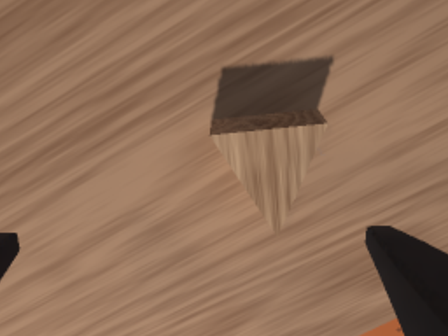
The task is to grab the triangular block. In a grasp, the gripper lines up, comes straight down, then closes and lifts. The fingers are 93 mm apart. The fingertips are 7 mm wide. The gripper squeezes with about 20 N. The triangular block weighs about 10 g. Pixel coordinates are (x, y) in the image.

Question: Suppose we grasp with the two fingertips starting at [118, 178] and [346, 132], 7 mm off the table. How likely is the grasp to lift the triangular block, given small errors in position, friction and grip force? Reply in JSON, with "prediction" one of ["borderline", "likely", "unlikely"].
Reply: {"prediction": "borderline"}
